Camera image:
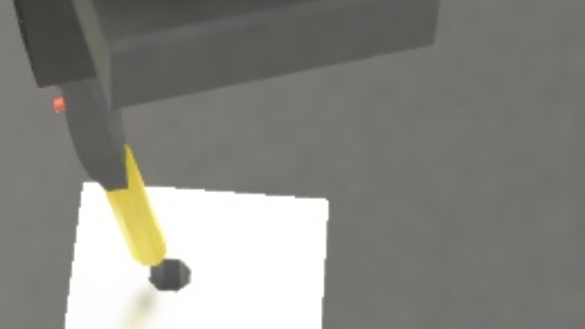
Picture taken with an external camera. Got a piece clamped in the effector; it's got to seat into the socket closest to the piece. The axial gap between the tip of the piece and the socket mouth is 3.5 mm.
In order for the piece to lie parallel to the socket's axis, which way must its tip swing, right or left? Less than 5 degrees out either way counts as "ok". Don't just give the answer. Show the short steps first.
Tip at (150, 251)
20 mm back along its center line: (103, 138)
If it were straight, that would be at (152, 118)
The difference has a component of 48.1 px left
At about 11.02 px/mm, that's 48.1 / 11.02 = 4.4 mm
Its back end leans asin(4.4 / 20) = 13° that way, so its tip points right
Answer: Left
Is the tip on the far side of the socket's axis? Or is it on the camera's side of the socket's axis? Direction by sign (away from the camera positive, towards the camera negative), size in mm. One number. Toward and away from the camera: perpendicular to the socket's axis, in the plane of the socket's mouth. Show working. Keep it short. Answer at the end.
Tip at (150, 251), socket at (169, 274)
Gap along the axis ≈ 3.5 mm
Pushed straight in, it lands at (149, 273)
Its miss has a component of 0.5 px away from the camera
Scale that way ≈ 8.34 px/mm
Offset = 0.5 / 8.34 = 0.1 mm
Answer: 0.1
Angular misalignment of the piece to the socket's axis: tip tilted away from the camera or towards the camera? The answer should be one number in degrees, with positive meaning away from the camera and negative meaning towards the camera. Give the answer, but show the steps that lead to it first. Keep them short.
Tip at (150, 251)
20 mm back along its center line: (103, 138)
If it were straight, that would be at (152, 118)
The difference has a component of 16.8 px towards the camera
At about 8.55 px/mm, that's 16.8 / 8.55 = 2.0 mm
Its back end leans asin(2.0 / 20) = 6° that way, so its tip points away from the camera
Answer: 6
